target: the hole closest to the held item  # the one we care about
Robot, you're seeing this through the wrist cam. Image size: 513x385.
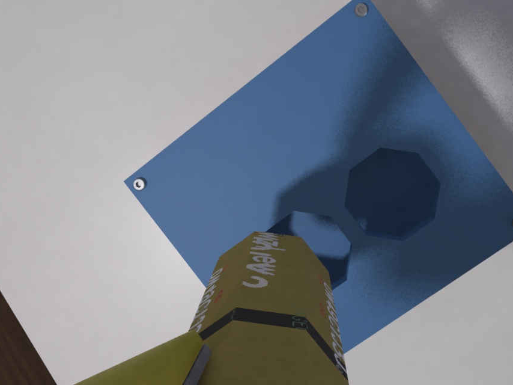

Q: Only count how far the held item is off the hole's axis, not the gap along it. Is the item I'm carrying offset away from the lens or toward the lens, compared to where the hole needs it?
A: It's offset toward the lens.

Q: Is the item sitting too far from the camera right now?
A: No

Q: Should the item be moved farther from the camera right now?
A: Yes

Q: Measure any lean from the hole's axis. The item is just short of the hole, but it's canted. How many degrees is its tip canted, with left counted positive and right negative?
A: +5°

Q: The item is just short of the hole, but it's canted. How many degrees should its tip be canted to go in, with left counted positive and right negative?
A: -5°

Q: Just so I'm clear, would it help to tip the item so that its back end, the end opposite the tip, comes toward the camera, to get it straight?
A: Yes

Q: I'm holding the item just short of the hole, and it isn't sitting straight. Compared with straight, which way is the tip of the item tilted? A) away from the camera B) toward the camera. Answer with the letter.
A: B

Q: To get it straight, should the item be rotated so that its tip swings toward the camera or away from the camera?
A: Away from the camera

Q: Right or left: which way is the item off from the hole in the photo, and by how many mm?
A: Left, 10.8 mm

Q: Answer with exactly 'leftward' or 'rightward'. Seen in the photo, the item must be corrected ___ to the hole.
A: rightward
